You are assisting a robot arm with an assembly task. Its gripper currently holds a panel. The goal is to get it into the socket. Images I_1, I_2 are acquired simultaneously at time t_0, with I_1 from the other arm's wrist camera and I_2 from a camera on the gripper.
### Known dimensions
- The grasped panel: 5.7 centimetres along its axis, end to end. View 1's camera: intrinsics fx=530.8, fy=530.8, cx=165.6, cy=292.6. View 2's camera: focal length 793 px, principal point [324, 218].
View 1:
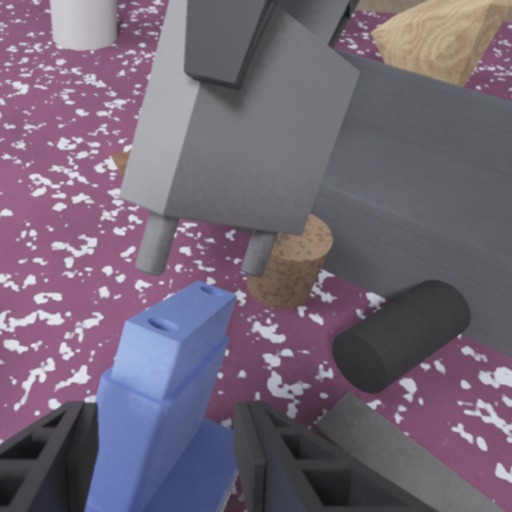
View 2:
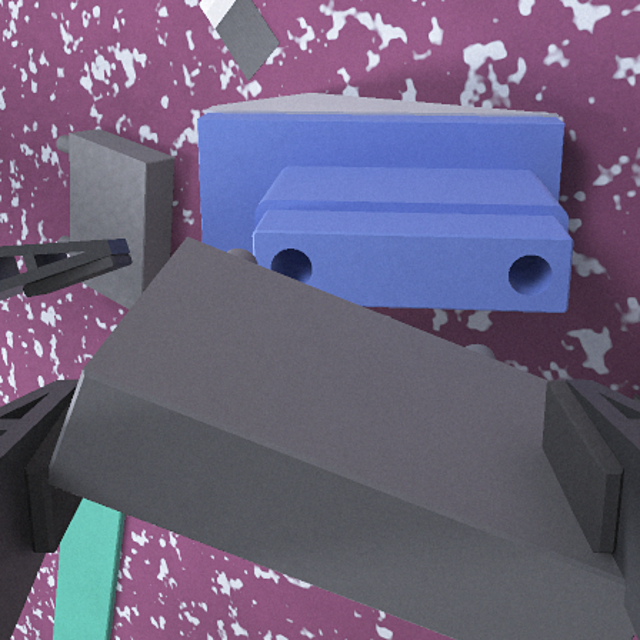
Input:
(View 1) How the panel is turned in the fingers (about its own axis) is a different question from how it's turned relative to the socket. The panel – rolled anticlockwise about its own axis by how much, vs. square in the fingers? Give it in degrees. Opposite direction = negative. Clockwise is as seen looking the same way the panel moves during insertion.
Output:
-22
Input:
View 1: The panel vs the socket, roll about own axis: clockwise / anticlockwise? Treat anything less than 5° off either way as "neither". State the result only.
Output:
clockwise
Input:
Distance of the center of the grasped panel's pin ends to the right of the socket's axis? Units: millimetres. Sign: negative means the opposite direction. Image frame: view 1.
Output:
1
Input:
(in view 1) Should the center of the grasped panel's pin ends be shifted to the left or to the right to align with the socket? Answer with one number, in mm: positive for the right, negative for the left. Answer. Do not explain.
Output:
-1
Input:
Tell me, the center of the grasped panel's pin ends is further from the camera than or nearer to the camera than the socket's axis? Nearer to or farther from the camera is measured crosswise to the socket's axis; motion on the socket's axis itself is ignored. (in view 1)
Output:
nearer
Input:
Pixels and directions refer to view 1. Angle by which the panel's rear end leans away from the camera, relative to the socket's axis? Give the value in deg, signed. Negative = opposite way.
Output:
2
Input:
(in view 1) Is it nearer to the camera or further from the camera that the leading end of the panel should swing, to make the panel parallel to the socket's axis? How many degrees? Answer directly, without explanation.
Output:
2° further
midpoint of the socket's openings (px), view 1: [190, 305]
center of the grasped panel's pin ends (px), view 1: [206, 273]
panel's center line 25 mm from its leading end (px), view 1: [238, 172]
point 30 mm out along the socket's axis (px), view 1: [224, 196]
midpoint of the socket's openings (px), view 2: [409, 271]
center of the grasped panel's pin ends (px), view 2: [358, 313]
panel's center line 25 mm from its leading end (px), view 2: [356, 384]
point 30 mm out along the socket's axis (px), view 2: [412, 342]
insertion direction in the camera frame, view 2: [0.09, -0.26, 0.96]
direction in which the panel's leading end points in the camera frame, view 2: [0.05, -0.26, 0.96]
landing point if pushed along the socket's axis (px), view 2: [361, 288]
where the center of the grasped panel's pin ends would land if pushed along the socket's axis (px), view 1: [192, 317]
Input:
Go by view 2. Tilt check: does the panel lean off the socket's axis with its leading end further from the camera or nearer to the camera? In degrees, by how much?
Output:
0°
